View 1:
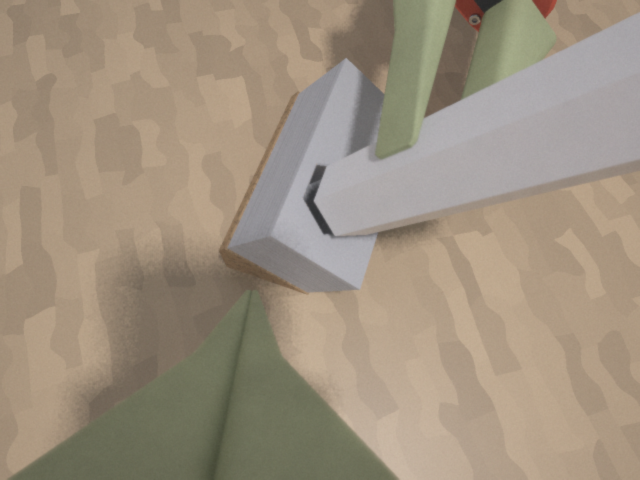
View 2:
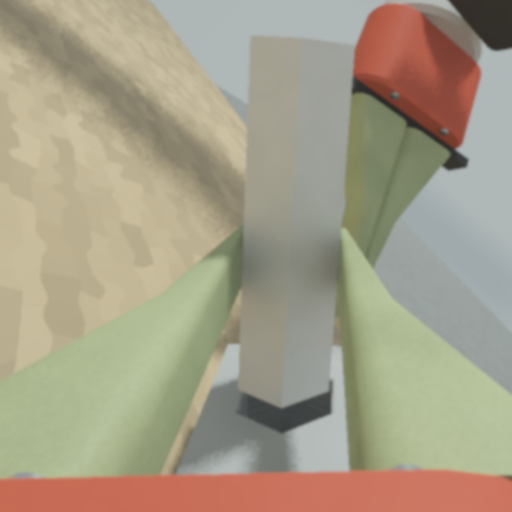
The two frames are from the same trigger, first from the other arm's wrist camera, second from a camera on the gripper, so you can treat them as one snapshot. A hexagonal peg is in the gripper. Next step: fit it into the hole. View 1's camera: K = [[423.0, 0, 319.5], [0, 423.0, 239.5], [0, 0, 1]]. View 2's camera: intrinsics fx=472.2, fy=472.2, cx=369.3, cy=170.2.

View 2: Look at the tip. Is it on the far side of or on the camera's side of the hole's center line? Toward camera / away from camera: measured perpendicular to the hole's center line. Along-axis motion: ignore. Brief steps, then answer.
View 2: tip at (286, 374), hole at (287, 394)
View 1: tip at (346, 201), hole at (337, 199)
Let g be the gap along the axis, d the offset away from view 2's camera, and s the offset to the right in view 2
s ≈ -0.8 mm
In view 2 it looks 5.9 mm out along the axis: 0.81 g + 0.59 d = 5.9
In view 1 it looks 3.5 mm out along the axis: 0.65 g - 0.51 d - 0.57 s = 3.5
Solving: g = 6.0 mm, d = 1.7 mm
=> Far side

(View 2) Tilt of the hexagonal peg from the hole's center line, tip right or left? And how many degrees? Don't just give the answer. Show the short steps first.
Tip at (286, 374)
50 mm back along its center line: (294, 222)
If it were straight, that would be at (290, 222)
The difference has a component of 4.1 px right
At about 3.42 px/mm, that's 4.1 / 3.42 = 1.2 mm
Its tail end leans asin(1.2 / 50) = 1° that way, so its tip points left
=> 1 deg left
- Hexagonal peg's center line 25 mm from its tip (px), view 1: (391, 185)
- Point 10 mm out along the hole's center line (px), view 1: (353, 194)
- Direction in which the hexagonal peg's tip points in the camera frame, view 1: [-0.56, 0.14, 0.81]
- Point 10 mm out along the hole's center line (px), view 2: (288, 366)
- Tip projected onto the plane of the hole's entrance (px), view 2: (285, 391)
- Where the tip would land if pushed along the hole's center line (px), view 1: (337, 204)

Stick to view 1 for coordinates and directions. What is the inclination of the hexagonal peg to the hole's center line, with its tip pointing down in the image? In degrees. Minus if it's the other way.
1

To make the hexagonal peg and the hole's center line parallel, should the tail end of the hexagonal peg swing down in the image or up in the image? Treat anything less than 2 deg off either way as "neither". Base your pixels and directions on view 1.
neither
